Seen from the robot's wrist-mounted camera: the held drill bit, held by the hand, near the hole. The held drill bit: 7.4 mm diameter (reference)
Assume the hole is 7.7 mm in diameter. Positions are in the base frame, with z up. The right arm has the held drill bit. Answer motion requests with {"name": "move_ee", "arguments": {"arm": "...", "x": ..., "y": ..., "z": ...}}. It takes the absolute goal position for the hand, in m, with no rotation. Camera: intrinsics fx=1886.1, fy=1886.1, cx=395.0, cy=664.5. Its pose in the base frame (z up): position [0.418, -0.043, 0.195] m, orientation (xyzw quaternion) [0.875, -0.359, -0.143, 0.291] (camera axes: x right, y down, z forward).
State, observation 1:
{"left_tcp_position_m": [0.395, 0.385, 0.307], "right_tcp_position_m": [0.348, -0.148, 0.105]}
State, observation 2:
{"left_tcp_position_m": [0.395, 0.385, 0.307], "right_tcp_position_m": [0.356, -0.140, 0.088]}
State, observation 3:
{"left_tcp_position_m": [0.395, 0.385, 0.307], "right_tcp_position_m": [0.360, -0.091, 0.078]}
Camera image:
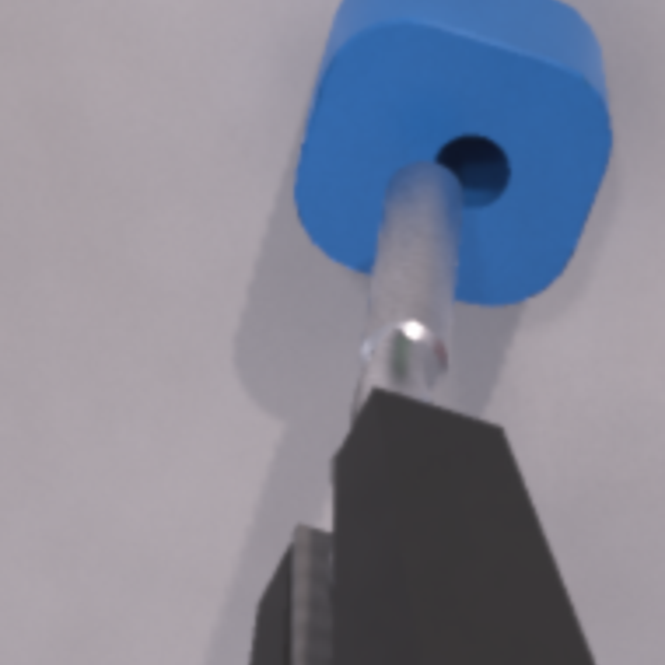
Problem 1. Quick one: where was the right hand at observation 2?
[0.356, -0.140, 0.088]

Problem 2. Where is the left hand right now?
[0.395, 0.385, 0.307]
